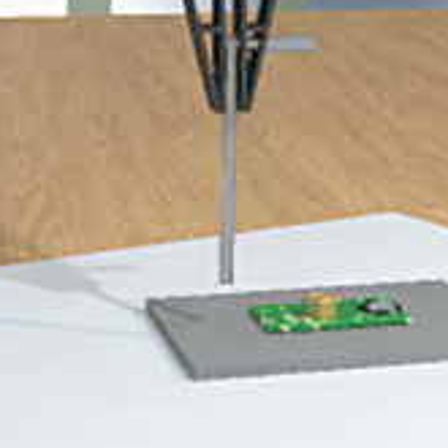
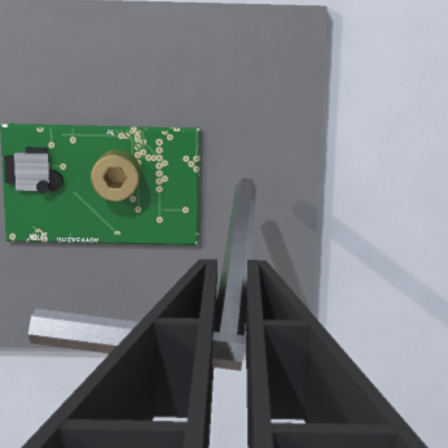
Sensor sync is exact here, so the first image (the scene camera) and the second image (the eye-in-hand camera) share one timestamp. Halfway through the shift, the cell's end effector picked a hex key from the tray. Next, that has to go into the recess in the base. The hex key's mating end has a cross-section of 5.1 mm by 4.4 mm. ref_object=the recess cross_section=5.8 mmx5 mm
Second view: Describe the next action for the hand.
Tilt the hex key's rear end 2.6 deg to the right and 3.1 deg toward the top of the picture, pivoting on its tip. Turn it 5.9 deg anticlockwise, as seen from its rear end. Shift the hex key 33 mm to the left and 1 mm toward the top of the picture. Then slide it straight in.

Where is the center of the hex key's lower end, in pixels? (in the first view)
[225, 284]

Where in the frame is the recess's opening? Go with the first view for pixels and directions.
[319, 295]

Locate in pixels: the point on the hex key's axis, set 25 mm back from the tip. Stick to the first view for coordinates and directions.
[227, 211]

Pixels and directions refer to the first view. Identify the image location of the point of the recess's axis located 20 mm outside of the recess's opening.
[319, 238]

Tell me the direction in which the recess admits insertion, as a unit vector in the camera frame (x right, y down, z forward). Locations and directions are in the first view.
[0.00, 0.99, 0.14]

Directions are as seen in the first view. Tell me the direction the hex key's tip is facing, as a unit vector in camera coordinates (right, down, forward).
[-0.03, 1.00, 0.08]

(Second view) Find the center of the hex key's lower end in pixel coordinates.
[246, 186]

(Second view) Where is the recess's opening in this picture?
[114, 178]

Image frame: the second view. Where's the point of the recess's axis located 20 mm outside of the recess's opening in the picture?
[101, 199]

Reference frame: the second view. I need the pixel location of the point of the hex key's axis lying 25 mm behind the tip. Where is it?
[241, 221]

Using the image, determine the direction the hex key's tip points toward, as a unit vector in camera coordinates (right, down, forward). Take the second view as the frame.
[0.03, -0.30, 0.95]

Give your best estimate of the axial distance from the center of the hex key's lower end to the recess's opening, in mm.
6

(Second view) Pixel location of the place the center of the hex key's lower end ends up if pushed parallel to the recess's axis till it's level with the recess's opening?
[245, 181]

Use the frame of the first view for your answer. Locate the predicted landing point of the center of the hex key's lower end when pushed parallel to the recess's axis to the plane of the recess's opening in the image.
[225, 301]
